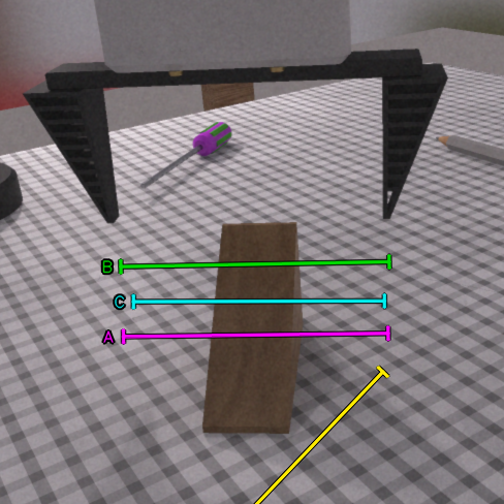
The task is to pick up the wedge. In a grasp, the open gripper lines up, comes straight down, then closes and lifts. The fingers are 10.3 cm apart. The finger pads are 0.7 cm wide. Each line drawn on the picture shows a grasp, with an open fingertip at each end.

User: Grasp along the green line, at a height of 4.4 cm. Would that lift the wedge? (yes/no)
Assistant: no
